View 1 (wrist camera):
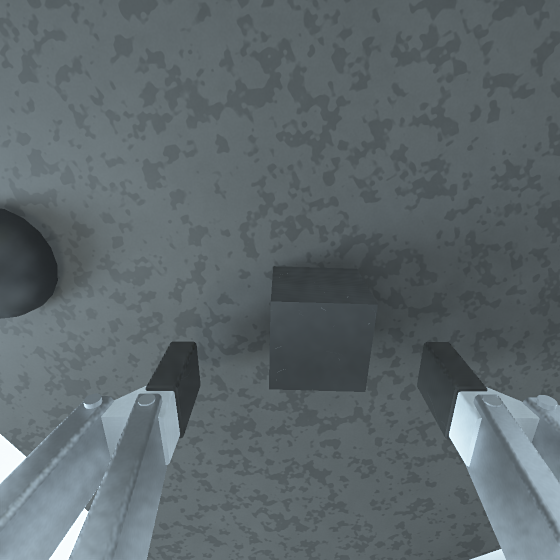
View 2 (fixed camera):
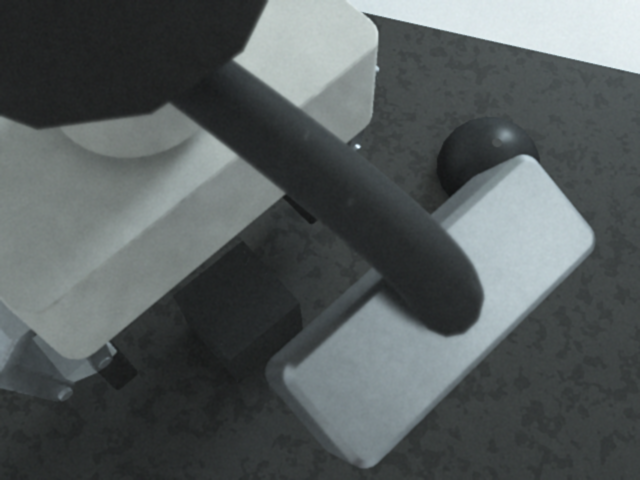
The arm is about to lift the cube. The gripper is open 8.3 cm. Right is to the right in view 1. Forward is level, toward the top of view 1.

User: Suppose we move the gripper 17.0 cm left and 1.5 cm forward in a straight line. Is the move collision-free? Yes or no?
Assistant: No
